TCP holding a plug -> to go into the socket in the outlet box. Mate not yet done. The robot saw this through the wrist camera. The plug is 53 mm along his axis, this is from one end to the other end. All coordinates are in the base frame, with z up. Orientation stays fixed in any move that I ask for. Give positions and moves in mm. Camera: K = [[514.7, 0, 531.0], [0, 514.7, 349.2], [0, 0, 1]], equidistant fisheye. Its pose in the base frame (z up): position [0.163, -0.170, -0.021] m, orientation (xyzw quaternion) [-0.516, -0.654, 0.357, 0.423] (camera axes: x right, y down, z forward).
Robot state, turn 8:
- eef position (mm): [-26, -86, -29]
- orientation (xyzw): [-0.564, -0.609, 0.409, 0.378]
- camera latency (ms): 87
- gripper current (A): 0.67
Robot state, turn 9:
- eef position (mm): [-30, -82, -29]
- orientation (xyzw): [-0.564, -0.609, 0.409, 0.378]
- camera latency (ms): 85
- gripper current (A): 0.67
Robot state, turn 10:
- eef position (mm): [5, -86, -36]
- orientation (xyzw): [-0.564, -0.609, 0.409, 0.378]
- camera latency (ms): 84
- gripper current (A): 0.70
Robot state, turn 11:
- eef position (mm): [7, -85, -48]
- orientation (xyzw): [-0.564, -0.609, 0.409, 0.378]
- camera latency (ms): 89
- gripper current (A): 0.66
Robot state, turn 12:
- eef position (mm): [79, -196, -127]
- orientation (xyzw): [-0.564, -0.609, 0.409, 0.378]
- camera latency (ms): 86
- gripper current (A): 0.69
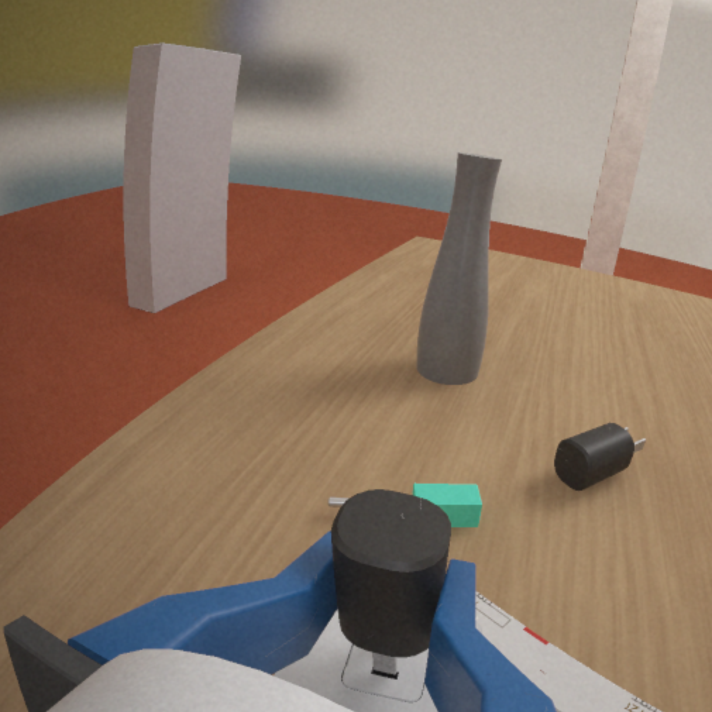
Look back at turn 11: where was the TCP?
[7, -85, -48]
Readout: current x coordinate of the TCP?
79
